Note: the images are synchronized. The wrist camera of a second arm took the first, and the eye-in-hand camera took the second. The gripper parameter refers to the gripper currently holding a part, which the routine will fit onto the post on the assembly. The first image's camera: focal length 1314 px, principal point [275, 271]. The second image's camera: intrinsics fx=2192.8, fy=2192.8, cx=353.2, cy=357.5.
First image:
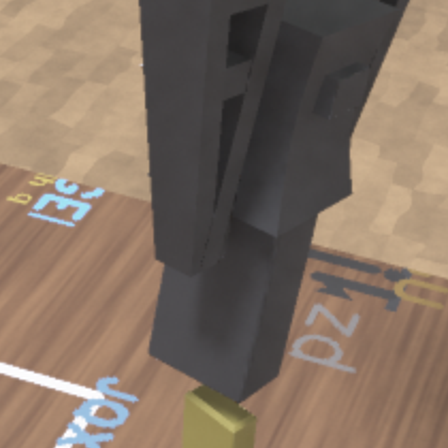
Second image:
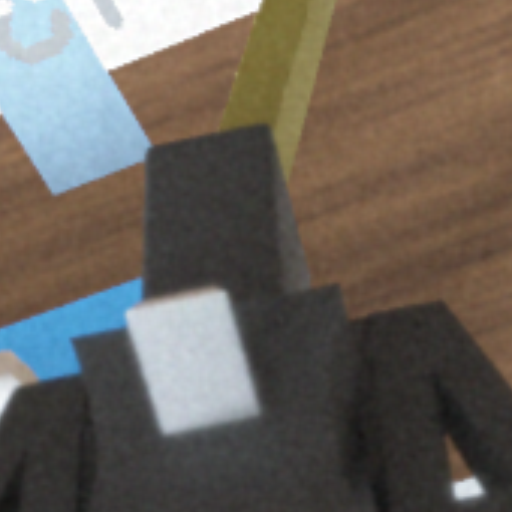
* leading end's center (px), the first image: [213, 365]
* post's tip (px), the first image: [220, 402]
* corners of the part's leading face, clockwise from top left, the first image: [145, 354], [188, 327], [280, 376], [239, 406]
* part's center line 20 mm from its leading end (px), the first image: [245, 213]
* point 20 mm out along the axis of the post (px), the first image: [231, 265]
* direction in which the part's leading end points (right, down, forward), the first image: [-0.20, 0.86, 0.48]
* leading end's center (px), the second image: [229, 214]
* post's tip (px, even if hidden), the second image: [242, 197]
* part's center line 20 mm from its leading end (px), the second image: [235, 385]
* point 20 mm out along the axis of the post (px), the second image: [194, 360]
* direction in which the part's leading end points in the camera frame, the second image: [-0.06, -0.58, 0.81]
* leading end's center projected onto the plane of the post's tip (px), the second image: [240, 178]
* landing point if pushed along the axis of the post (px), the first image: [211, 396]
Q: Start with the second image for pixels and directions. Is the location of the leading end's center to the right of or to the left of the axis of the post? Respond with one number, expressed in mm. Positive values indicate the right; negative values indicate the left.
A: -0.5
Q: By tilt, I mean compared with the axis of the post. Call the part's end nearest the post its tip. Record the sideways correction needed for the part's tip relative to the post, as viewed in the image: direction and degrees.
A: Right, 9.6°
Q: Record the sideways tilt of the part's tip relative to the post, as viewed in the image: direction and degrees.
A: Left, 9.6°
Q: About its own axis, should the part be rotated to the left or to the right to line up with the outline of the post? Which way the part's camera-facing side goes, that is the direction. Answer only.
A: right
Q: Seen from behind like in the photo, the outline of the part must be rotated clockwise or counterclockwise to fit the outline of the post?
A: clockwise
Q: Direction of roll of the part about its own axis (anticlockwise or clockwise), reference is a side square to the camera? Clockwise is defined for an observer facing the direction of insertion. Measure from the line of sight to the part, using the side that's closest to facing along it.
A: anticlockwise
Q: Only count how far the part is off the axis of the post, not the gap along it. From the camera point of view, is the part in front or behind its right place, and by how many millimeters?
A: In front, 1.5 mm
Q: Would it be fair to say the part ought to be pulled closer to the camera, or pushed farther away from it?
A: pushed
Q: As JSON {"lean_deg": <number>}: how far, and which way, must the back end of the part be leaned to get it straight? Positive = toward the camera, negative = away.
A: {"lean_deg": -2.8}
